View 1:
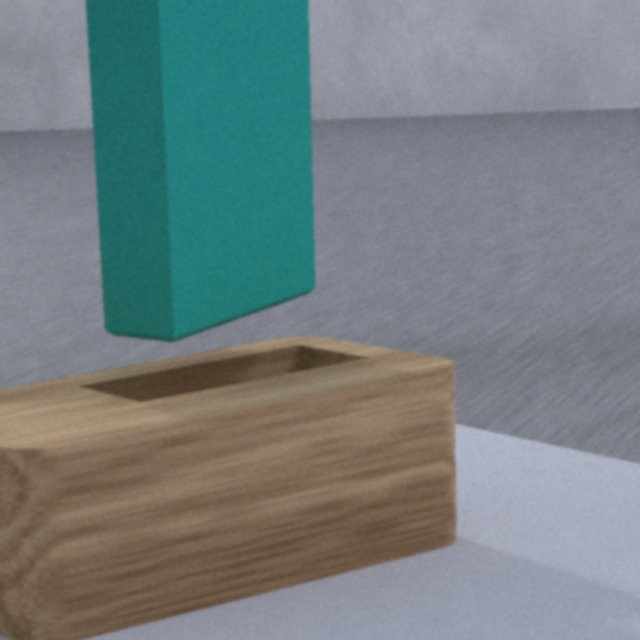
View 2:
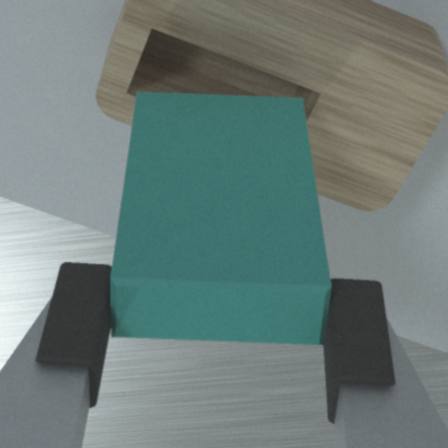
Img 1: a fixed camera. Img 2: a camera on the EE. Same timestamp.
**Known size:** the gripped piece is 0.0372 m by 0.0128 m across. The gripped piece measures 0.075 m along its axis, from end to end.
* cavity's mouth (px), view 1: (224, 371)
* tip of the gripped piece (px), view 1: (213, 314)
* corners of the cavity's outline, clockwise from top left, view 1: (77, 386), (299, 344), (369, 357), (140, 402)
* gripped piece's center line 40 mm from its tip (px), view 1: (202, 45)
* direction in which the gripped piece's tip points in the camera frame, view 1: [0.07, 0.95, 0.31]
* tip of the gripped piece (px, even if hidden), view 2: (218, 118)
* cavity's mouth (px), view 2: (223, 93)
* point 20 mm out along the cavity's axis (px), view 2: (219, 135)
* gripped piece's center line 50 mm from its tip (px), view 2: (218, 236)
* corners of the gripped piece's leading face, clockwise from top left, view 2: (141, 94), (297, 99), (293, 142), (140, 137)
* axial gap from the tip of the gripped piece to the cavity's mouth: 9 mm
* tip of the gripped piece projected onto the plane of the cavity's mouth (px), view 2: (219, 101)
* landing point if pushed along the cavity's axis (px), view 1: (216, 370)
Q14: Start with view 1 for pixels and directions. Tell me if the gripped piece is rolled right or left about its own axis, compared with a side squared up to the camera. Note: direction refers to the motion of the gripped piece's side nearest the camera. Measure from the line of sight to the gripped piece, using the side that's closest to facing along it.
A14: left
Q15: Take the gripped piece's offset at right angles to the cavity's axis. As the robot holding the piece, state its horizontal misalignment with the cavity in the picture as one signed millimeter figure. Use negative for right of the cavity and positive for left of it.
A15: +1 mm
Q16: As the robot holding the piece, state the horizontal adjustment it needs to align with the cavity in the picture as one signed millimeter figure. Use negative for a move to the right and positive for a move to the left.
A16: -1 mm
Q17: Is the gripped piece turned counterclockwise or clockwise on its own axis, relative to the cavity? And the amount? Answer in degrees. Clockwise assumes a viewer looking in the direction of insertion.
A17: counterclockwise, 19°
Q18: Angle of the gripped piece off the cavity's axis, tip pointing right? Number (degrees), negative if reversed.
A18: 0
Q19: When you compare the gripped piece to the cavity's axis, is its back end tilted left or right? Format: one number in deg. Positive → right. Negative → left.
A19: 0
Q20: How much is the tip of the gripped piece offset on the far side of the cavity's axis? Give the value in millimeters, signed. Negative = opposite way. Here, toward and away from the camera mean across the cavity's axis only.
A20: 2
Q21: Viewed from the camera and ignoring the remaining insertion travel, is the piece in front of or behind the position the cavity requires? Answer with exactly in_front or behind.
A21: behind
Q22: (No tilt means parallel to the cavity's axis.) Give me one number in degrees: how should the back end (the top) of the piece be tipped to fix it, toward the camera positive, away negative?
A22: -3°
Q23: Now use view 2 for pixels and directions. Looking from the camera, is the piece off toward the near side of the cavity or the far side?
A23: Far side
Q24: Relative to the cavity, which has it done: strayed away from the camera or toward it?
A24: away
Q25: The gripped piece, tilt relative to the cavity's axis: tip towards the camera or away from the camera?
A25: away
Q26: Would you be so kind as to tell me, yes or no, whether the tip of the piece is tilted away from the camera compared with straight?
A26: Yes
